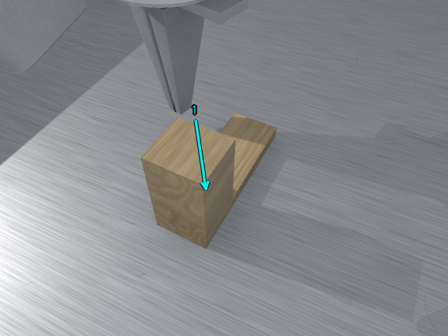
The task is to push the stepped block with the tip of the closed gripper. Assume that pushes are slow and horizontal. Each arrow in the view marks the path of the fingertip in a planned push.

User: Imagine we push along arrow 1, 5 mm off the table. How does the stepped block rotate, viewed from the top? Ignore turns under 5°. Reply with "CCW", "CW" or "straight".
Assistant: CW
